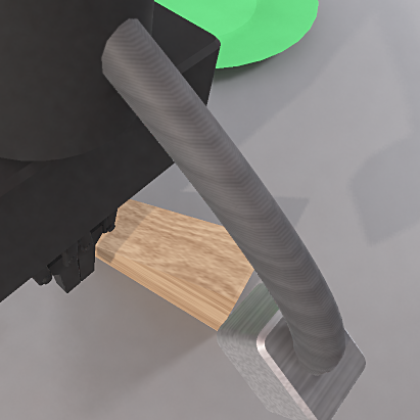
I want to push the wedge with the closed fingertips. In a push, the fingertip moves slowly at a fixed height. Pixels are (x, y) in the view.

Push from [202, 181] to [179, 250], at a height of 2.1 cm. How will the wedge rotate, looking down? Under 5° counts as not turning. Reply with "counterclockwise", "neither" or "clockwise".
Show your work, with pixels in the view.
In the view, it goes mostly down.
The center of mass is at [177, 256]. Projected to the push's height, it's at [178, 252].
The push's line passes through the center of mass.
Pushing down, through the center of mass, slides it with almost no turn.
Answer: neither
